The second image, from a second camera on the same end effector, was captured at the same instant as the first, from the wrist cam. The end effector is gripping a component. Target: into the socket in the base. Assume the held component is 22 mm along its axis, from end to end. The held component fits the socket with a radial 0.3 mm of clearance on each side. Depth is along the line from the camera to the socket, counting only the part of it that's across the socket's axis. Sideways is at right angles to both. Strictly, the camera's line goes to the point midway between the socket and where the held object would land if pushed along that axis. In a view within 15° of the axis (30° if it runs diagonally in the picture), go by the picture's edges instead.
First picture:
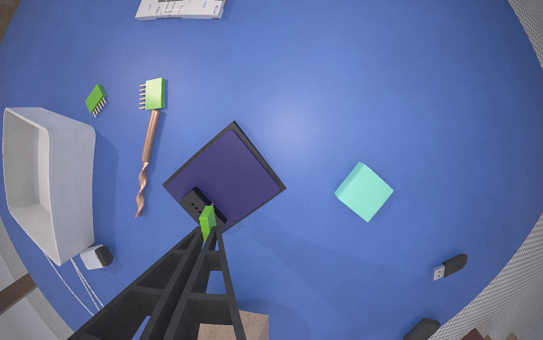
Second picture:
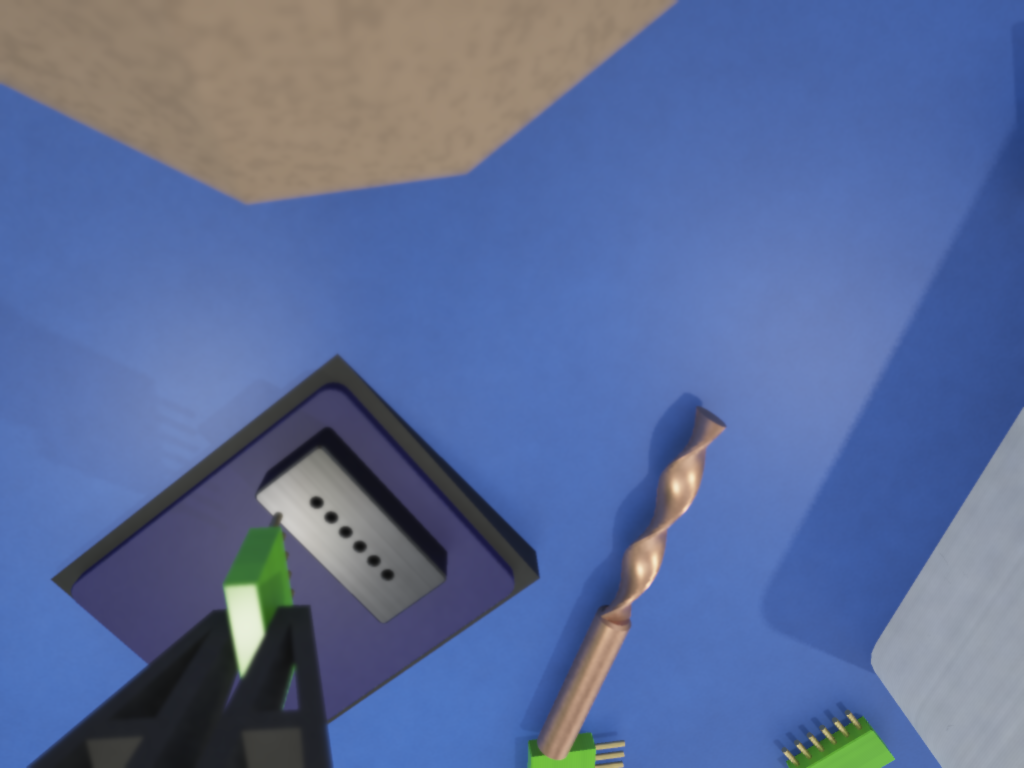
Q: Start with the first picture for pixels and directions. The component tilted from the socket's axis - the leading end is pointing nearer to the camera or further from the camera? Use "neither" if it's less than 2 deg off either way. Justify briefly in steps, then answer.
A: If it were straight, the component would be seen about 33° from end-on
It's seen about 32° from end-on
Its back end leans 33 - 32 = 1° nearer to the camera, so its leading end points further from the camera
Answer: neither
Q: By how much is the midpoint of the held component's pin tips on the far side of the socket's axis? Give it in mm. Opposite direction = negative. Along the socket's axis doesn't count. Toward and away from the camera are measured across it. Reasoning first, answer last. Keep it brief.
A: The first picture: leading end at [214, 216], socket at [201, 214]
The second picture: leading end at [286, 564], socket at [352, 539]
Let g be the gap along the axis, d the offset away from the first picture's camera, and s the offset to the right in the first picture
s ≈ 8.1 mm
In the first picture it looks -2.7 mm out along the axis: 0.55 g + 0.83 d - 0.04 s = -2.7
In the second picture it looks 6.0 mm out along the axis: 0.51 g - 0.84 d - 0.19 s = 6.0
Solving: g = 4.8 mm, d = -6.1 mm
Answer: -6.1
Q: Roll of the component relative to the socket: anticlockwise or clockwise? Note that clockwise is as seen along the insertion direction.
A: clockwise
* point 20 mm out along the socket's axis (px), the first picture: [193, 230]
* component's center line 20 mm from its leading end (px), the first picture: [207, 233]
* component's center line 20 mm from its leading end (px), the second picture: [255, 644]
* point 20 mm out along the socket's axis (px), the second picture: [334, 611]
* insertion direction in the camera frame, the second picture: [-0.05, -0.34, 0.94]
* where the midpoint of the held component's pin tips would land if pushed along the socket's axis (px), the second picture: [291, 548]
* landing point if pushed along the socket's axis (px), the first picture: [216, 212]
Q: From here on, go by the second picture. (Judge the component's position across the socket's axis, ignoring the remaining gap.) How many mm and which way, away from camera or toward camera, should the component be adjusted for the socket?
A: 4.7 mm toward the camera.
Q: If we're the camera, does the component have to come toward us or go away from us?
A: toward us
